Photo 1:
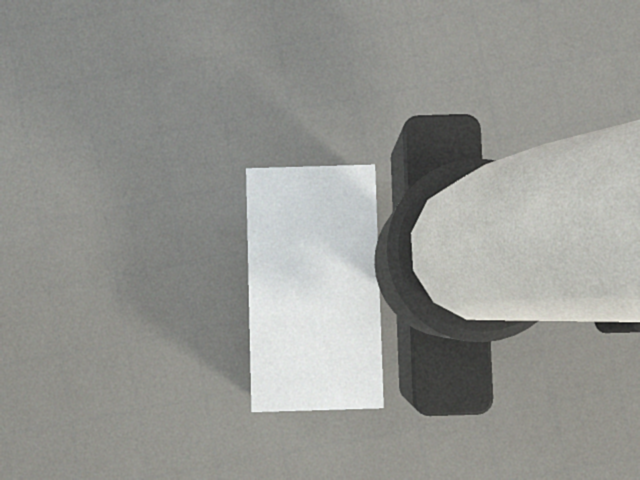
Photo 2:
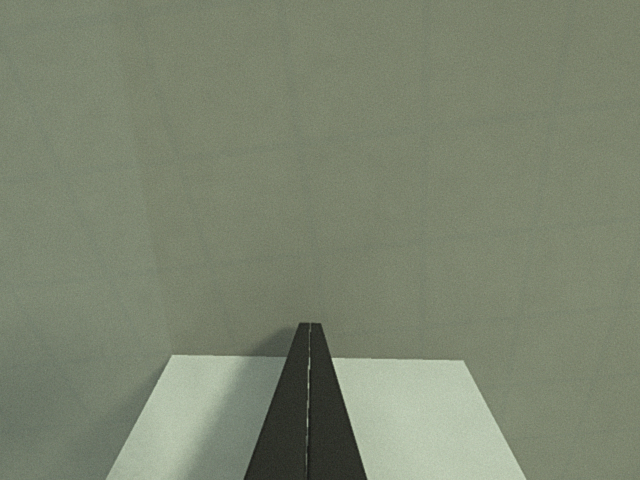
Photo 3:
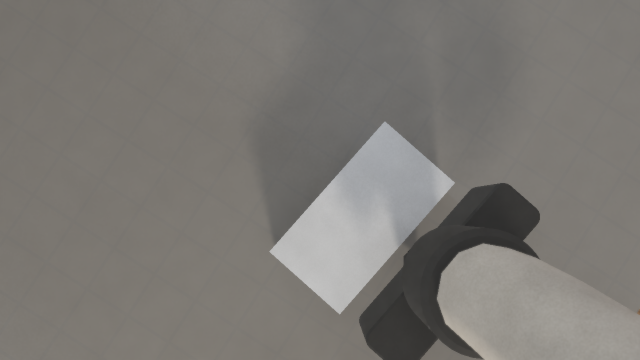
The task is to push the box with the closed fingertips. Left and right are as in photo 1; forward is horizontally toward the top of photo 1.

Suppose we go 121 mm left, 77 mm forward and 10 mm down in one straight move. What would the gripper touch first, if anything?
The box
